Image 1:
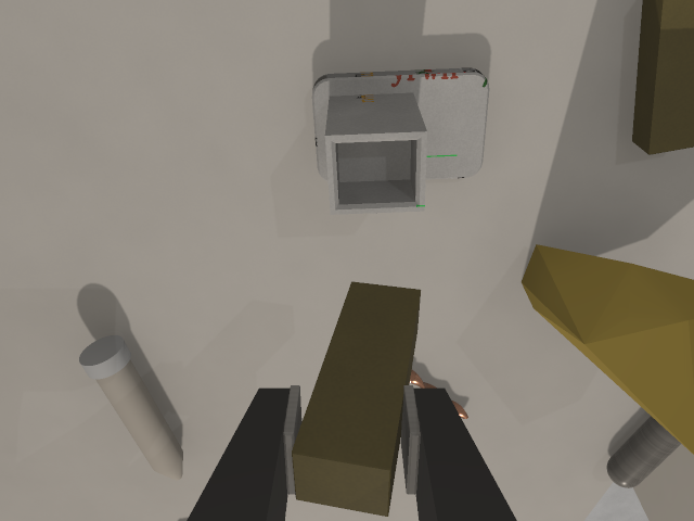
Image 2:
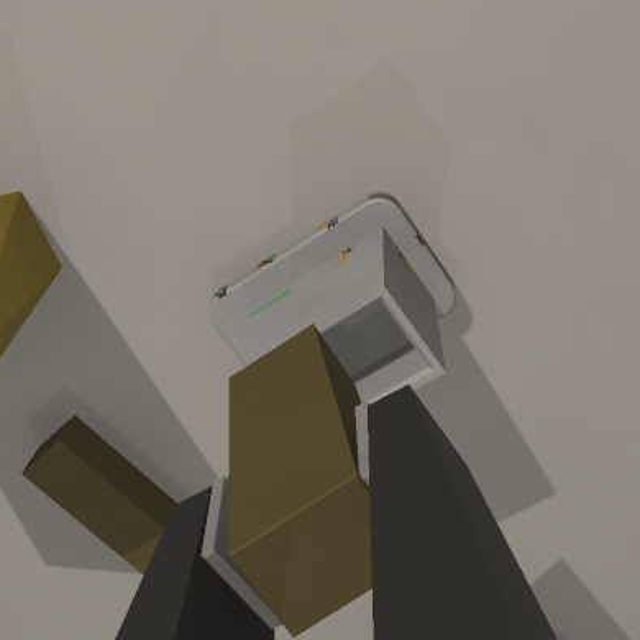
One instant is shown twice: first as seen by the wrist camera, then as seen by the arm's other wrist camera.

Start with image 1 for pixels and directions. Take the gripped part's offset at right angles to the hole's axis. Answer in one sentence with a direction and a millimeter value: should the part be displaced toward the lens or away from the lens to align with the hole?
It should be displaced 22.8 mm toward the lens.
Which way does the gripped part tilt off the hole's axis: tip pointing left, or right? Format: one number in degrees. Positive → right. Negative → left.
11.8
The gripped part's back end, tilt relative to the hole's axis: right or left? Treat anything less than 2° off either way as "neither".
Left
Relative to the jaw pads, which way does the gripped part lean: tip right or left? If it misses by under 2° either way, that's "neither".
Right
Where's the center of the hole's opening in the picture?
(376, 174)
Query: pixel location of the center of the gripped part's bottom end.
(385, 306)
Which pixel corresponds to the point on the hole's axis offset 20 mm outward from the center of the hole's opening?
(379, 201)
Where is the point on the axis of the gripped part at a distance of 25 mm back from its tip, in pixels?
(370, 366)
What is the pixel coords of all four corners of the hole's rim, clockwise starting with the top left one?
(335, 144), (417, 141), (415, 203), (338, 206)
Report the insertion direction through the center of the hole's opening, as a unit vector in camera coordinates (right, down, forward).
[0.00, -0.53, 0.85]
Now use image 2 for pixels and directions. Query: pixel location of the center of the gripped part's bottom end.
(292, 380)
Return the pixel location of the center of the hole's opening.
(360, 361)
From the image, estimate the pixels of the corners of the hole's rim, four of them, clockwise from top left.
(293, 354), (380, 302), (428, 369), (342, 418)
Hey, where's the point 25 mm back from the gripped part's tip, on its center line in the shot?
(302, 437)
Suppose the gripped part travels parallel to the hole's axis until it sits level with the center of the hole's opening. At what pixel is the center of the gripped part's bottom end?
(308, 293)
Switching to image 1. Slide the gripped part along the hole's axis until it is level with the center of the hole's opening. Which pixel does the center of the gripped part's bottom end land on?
(378, 234)
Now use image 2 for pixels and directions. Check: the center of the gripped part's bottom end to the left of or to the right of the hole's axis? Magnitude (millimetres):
14.8 mm left
